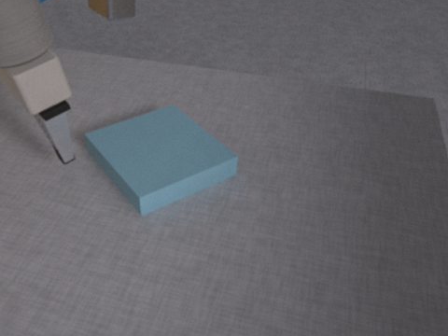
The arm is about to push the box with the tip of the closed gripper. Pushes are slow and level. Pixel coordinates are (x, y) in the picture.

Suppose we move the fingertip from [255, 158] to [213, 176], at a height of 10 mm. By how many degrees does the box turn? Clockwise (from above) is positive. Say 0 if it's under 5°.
19
